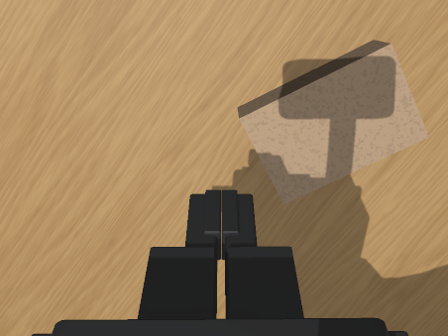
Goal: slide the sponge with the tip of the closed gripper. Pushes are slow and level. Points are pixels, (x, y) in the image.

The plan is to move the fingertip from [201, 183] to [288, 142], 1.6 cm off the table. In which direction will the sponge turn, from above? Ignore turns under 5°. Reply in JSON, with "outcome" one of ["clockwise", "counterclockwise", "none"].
{"outcome": "none"}
